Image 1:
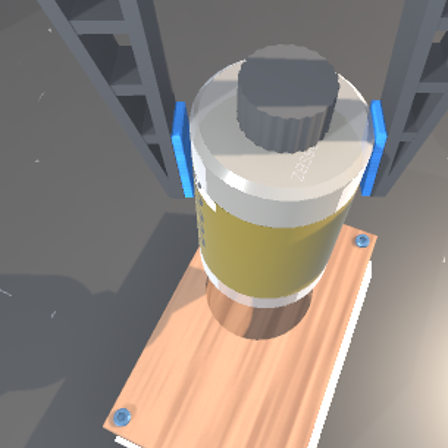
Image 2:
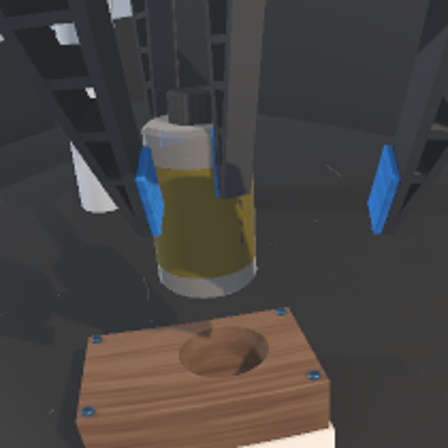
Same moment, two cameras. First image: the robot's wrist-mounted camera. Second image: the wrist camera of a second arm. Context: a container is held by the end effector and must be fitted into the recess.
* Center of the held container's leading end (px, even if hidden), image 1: (264, 248)
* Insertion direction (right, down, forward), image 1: [0.00, 0.56, 0.83]
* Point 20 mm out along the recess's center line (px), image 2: (219, 316)
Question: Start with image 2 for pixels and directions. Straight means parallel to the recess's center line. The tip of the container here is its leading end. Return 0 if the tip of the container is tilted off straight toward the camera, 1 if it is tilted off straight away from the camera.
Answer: 1
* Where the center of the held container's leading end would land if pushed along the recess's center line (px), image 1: (264, 295)
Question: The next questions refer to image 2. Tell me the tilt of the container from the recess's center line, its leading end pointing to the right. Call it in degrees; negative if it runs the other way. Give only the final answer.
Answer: -2
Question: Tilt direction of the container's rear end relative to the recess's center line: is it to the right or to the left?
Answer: Right
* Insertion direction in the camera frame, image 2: [0.07, 0.94, 0.33]
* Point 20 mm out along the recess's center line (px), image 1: (258, 266)
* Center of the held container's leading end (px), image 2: (208, 274)
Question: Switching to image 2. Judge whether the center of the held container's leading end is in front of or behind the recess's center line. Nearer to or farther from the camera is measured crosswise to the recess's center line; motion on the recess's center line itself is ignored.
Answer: In front
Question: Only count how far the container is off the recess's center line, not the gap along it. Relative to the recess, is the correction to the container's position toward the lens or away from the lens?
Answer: Away from the lens
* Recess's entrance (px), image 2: (223, 350)
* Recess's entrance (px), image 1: (259, 285)
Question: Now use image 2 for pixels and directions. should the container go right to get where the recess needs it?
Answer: yes
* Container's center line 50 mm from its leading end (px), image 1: (276, 166)
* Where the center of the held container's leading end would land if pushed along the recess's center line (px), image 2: (218, 355)
